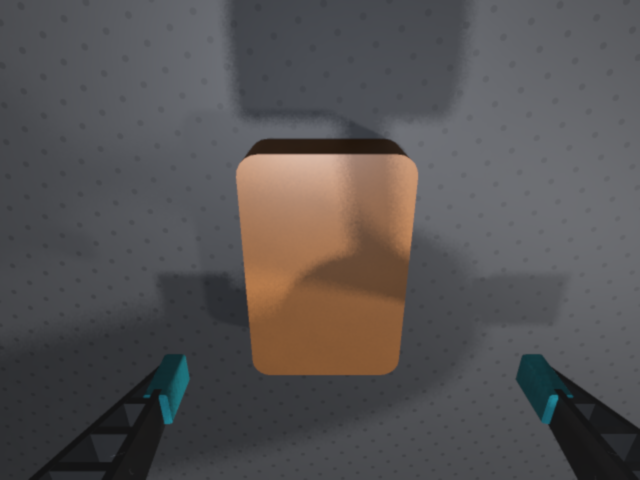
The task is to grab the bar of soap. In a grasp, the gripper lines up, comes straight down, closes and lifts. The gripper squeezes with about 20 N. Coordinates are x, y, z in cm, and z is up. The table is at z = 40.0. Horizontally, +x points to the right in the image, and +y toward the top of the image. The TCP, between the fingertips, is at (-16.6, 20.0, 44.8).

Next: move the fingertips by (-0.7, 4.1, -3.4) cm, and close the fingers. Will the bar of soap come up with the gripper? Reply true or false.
true

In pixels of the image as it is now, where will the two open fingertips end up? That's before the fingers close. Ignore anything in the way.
(178, 193) and (473, 194)

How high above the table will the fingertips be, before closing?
1.4 cm

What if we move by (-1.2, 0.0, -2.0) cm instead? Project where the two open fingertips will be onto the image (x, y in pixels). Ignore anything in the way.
(169, 324) and (454, 324)

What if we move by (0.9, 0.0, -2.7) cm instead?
(236, 312) and (508, 312)

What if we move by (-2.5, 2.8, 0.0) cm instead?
(75, 282) and (443, 282)

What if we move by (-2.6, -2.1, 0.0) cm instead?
(112, 419) and (418, 419)
